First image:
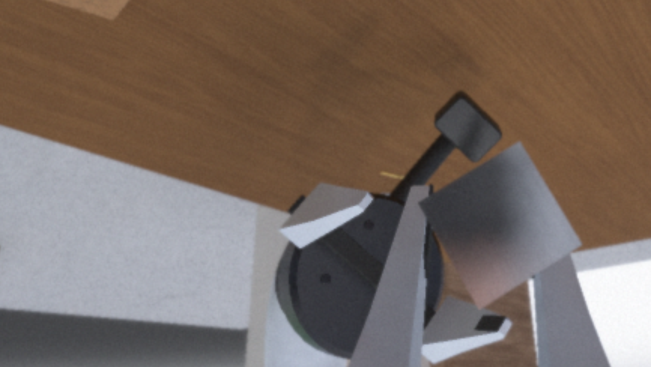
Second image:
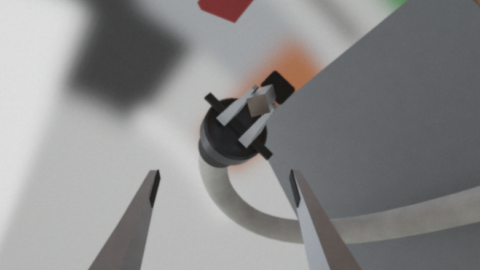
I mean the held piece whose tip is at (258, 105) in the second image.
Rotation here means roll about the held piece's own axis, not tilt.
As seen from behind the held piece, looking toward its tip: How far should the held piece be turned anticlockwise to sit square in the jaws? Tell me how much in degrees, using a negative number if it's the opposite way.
-31

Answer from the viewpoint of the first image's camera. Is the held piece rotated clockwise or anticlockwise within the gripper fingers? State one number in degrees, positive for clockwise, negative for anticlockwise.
-31

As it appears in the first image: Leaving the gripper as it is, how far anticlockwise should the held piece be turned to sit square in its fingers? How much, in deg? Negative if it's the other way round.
-31
